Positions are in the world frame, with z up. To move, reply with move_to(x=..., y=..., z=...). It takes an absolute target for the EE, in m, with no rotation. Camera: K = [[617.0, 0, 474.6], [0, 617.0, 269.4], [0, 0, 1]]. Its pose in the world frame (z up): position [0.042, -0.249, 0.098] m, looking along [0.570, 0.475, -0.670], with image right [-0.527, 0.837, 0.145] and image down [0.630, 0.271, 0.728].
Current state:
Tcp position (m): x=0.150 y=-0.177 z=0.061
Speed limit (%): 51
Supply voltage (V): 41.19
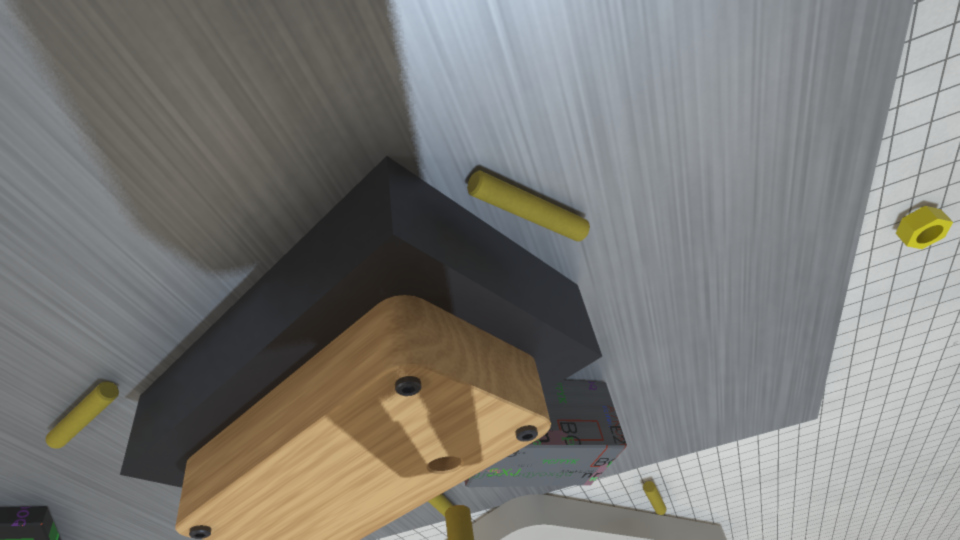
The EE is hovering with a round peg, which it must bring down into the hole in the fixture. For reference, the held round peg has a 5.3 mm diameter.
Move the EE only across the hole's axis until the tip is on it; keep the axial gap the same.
move_to(x=0.150, y=-0.179, z=0.061)
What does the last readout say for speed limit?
51%
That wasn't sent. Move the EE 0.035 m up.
move_to(x=0.150, y=-0.177, z=0.096)
